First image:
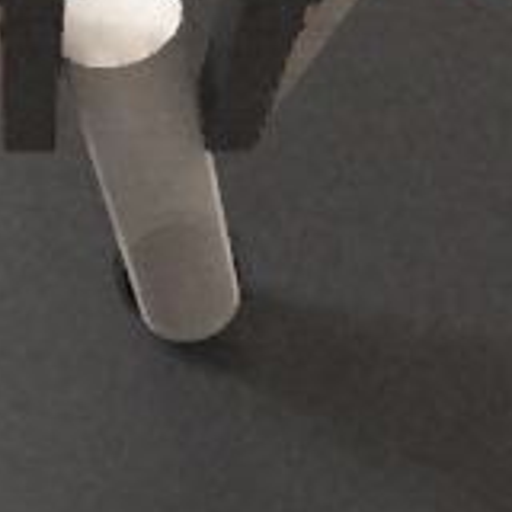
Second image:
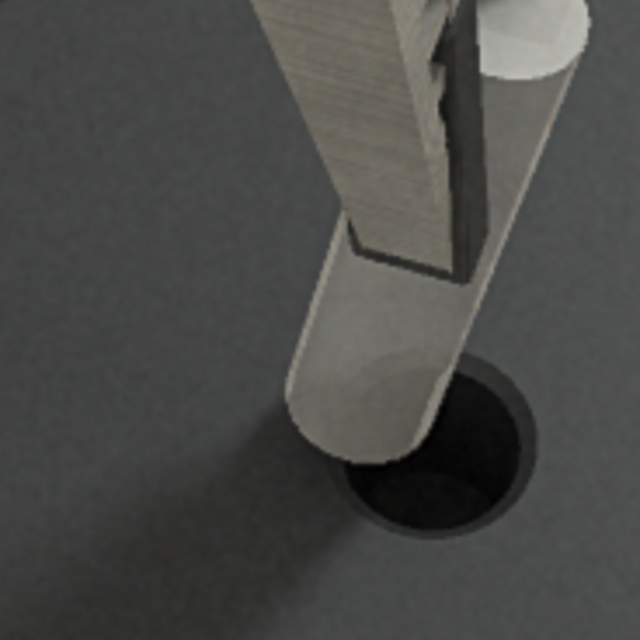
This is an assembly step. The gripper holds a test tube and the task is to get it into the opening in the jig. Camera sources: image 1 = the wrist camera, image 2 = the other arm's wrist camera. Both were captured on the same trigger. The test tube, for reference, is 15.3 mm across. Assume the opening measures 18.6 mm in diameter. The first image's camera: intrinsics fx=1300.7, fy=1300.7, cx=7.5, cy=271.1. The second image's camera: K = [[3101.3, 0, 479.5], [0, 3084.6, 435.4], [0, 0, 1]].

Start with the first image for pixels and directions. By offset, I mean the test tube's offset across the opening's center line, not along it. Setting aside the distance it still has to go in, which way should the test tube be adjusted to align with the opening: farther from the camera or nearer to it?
Farther
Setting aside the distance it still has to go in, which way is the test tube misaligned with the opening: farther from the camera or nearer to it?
Nearer
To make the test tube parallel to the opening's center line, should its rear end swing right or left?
Right
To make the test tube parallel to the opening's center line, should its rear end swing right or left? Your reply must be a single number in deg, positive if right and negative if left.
12
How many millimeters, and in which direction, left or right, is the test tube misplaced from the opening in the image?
2 mm, right
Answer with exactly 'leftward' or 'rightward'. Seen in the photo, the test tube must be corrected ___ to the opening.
leftward
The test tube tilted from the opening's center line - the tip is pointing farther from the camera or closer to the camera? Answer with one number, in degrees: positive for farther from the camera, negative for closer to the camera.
-6
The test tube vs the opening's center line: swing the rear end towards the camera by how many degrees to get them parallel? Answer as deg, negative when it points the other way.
6
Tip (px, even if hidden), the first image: (189, 301)
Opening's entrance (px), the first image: (182, 269)
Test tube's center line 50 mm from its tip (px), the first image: (134, 89)
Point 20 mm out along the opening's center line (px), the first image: (189, 209)
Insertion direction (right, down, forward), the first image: [0.06, 0.43, 0.90]
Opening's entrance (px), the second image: (431, 441)
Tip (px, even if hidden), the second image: (357, 404)
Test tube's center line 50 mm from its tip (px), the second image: (468, 100)
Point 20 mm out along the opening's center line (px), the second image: (436, 355)
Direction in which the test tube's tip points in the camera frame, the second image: [-0.23, 0.53, 0.82]
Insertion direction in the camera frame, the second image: [-0.04, 0.42, 0.91]
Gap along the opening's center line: 5 mm
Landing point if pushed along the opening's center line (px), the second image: (357, 423)
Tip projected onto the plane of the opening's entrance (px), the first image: (187, 313)
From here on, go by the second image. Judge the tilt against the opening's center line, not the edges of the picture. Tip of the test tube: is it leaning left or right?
Left.
